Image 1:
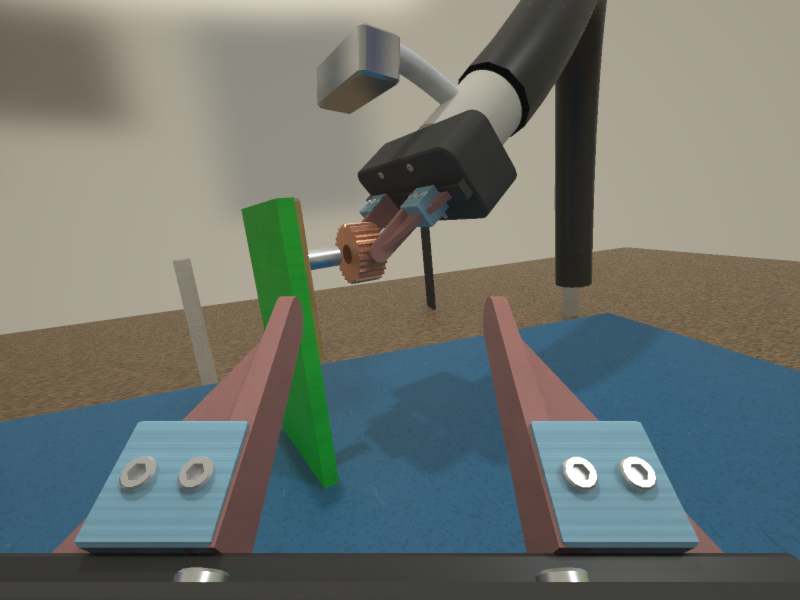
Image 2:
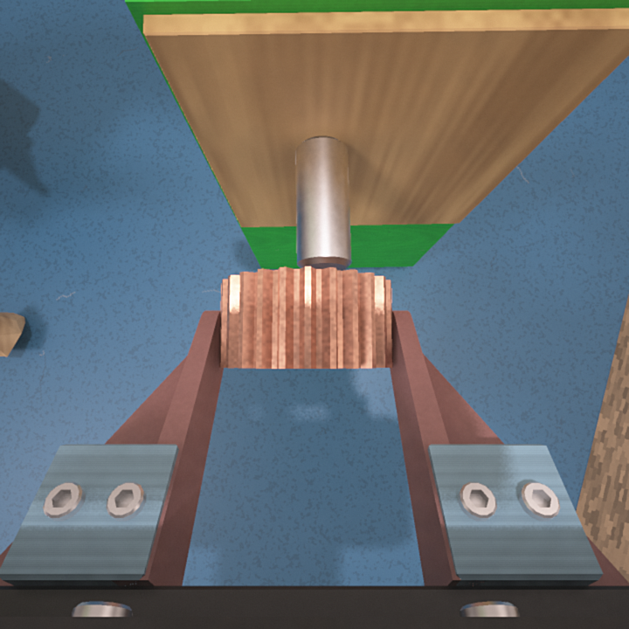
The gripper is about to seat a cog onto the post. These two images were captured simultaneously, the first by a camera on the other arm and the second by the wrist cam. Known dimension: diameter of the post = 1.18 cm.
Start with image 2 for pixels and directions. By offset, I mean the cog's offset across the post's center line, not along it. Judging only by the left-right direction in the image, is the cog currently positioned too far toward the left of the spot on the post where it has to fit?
Yes
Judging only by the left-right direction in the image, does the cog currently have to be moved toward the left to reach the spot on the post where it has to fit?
No
